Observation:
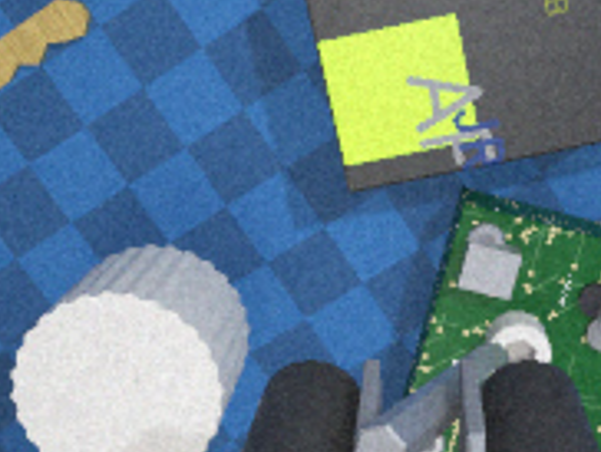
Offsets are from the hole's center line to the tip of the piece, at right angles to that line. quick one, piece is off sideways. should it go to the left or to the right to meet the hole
to the right
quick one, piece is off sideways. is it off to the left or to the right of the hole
to the left
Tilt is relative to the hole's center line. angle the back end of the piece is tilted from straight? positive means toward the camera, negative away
+16°
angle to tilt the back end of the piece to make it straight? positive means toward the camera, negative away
-16°
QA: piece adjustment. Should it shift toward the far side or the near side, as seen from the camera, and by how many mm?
Far side, 10.8 mm
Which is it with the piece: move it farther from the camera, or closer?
Move it farther from the camera, 10.8 mm.
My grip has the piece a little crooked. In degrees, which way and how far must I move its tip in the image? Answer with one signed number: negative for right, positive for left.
11°
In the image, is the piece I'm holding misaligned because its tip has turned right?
Yes
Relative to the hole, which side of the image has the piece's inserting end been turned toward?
Right
